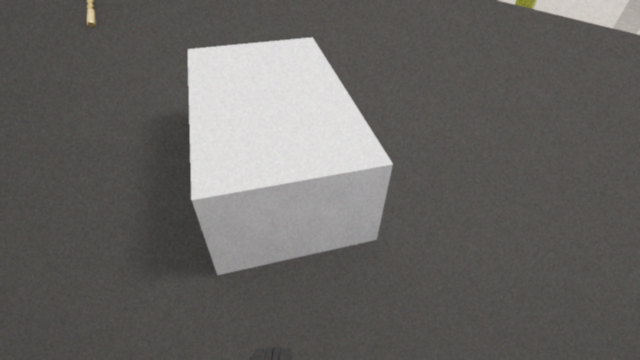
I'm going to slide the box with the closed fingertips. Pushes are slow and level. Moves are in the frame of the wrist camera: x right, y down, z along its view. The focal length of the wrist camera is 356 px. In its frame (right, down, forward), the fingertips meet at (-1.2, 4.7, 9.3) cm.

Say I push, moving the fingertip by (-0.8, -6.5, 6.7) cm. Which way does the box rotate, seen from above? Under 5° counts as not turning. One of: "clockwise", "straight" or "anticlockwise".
straight

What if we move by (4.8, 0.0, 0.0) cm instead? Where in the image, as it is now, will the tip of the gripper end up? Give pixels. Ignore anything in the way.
(458, 359)

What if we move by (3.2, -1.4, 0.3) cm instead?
(395, 301)
